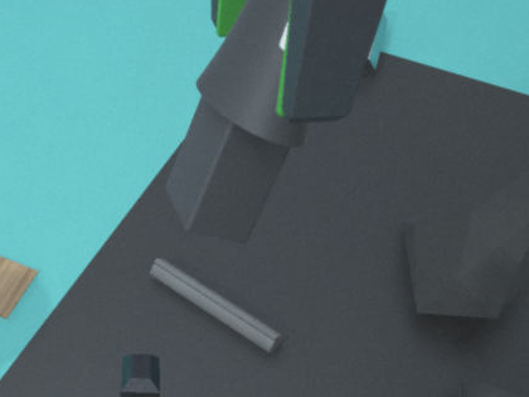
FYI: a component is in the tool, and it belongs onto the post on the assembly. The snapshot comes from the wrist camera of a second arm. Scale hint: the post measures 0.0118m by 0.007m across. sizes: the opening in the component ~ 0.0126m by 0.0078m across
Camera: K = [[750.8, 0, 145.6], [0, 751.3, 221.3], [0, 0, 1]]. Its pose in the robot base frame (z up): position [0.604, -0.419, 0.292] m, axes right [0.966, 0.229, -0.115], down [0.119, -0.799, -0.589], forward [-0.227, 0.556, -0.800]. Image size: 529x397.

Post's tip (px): (141, 365)
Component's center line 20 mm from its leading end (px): (248, 112)
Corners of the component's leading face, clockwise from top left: (163, 187), (220, 201), (247, 245), (185, 231)
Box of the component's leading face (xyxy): [163, 187, 247, 245]
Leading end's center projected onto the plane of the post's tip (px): (195, 352)
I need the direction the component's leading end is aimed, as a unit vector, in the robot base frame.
[-0.31, -0.53, -0.79]
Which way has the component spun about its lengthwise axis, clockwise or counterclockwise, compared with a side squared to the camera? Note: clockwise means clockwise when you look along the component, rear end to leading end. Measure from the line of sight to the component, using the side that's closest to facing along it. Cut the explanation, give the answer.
Counterclockwise
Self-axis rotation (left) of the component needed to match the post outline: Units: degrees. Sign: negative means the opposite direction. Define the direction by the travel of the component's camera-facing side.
+13
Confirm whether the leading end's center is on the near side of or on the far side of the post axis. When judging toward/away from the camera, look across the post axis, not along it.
Far side
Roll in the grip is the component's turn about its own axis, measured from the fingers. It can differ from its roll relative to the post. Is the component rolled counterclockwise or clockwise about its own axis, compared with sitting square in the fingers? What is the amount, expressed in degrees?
1° clockwise
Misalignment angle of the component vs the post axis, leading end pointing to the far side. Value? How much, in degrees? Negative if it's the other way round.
+3
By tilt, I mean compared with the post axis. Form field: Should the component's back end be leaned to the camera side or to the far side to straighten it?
The back end should be leaned 3° to the far side.
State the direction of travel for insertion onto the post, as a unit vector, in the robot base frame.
[0.00, -0.55, -0.83]
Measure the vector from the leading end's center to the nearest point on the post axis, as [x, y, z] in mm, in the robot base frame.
[-8.7, -6.4, 4.2]
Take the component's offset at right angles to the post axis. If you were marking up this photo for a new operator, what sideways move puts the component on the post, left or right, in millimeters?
Left, 10.1 mm
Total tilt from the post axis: 18°
